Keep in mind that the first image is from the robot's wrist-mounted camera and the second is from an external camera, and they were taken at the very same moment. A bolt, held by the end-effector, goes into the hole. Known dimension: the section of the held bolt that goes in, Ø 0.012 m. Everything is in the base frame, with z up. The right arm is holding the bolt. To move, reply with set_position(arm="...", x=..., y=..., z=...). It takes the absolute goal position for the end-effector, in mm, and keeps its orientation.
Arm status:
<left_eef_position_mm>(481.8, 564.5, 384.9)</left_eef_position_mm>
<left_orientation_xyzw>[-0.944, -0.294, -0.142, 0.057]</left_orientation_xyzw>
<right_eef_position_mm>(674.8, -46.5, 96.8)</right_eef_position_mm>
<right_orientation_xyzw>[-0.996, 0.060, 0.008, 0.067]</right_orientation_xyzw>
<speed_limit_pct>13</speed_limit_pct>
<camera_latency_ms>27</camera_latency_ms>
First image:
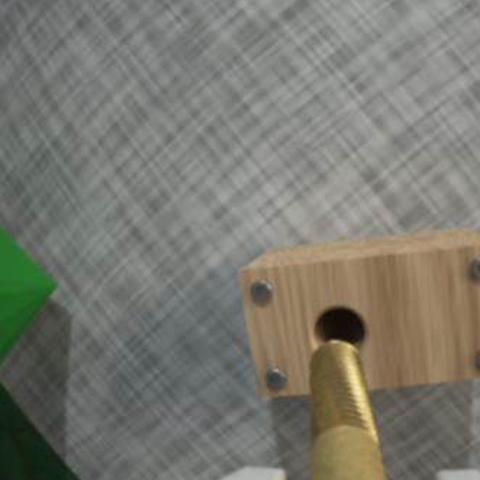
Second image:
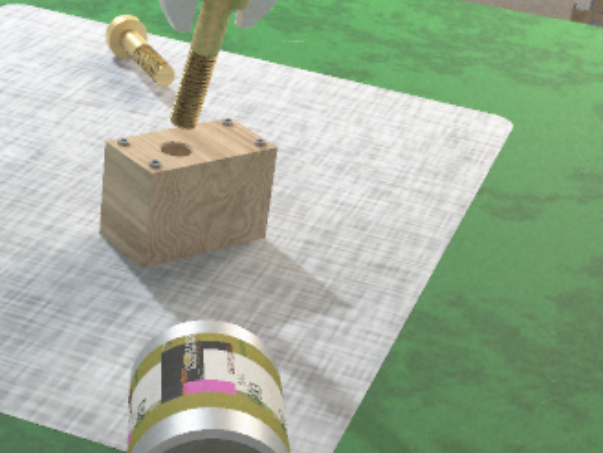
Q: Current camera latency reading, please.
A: 27 ms
